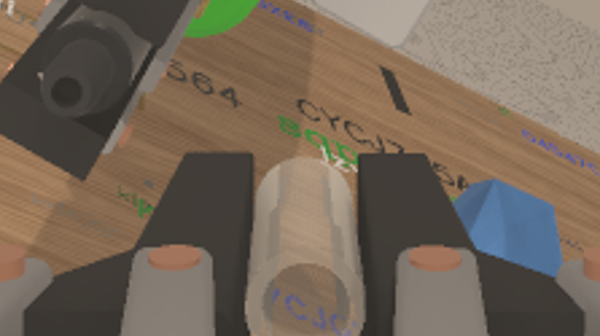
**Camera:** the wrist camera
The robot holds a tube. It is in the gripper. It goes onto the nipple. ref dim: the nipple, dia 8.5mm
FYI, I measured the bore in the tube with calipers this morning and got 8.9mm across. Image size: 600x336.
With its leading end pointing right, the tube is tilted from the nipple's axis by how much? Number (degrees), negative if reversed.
0.0
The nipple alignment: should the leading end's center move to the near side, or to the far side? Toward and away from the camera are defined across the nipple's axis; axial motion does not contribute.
near side
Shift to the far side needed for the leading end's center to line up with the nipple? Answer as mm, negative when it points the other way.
-1
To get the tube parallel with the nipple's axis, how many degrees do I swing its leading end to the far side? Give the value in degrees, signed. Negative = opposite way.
0.0
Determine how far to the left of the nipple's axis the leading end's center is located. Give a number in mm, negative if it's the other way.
-34
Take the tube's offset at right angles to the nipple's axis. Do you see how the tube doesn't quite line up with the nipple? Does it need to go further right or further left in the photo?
It needs to go further left.
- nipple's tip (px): (66, 92)
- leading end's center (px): (303, 205)
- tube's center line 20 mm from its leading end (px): (304, 265)
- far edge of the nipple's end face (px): (59, 116)
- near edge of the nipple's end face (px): (74, 69)
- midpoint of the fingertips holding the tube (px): (305, 233)
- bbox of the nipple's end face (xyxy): [42, 68, 91, 117]
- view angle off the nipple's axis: 16.7 degrees
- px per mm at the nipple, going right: 7.5
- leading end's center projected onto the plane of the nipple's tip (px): (303, 176)
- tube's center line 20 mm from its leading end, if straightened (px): (304, 265)
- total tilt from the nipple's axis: 0.0 degrees
